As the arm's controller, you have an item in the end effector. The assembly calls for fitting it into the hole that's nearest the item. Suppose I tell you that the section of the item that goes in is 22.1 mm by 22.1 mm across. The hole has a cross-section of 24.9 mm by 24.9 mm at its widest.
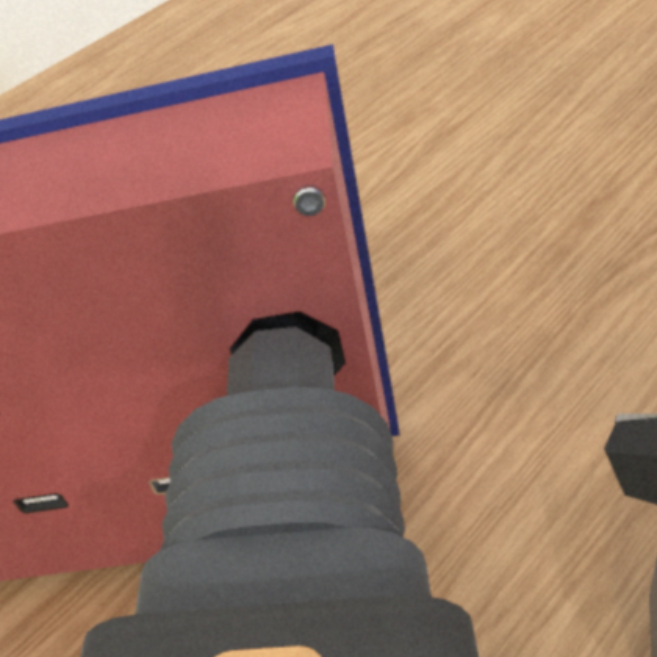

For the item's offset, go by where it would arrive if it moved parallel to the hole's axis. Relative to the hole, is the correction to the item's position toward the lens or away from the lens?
Away from the lens
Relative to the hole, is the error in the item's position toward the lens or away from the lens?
Toward the lens
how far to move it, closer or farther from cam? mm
farther, 1.7 mm
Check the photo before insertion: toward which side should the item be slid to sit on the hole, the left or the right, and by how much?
The right, 1.4 mm
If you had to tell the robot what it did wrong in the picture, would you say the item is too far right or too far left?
I'd say it's too far left.
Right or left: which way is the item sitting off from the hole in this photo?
left
